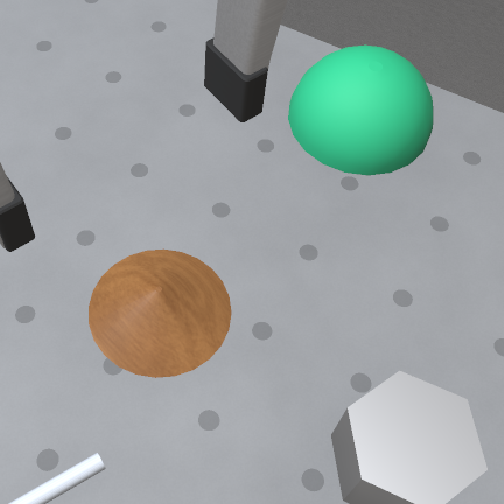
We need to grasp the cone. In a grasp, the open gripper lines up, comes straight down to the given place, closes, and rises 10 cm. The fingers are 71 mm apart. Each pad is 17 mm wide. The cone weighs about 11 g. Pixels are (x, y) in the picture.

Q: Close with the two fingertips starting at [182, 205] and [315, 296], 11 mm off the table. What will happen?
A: The fingers miss it, and close on air.
